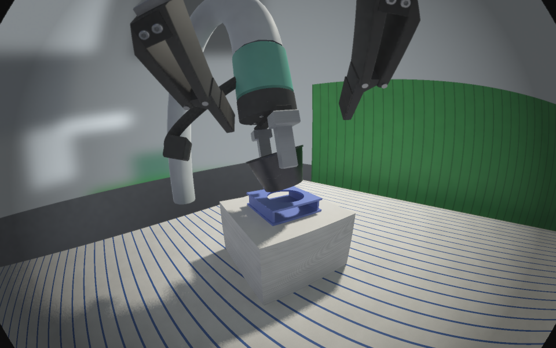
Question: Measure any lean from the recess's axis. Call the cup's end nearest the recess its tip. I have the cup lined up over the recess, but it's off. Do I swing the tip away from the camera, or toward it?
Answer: Away from the camera.

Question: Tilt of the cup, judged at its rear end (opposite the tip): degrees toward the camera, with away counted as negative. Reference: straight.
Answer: -6°

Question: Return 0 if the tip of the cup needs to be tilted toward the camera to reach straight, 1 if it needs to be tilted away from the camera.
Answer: 1

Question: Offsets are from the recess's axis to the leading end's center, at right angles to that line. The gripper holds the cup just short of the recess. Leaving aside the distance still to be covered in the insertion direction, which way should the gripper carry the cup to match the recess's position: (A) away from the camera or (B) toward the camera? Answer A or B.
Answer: A

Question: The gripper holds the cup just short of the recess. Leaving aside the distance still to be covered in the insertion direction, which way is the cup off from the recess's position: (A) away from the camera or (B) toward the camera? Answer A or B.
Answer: B

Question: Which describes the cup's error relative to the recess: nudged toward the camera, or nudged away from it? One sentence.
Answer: It's nudged toward the camera.

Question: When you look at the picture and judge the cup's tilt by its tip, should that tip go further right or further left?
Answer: The tip should go further left.
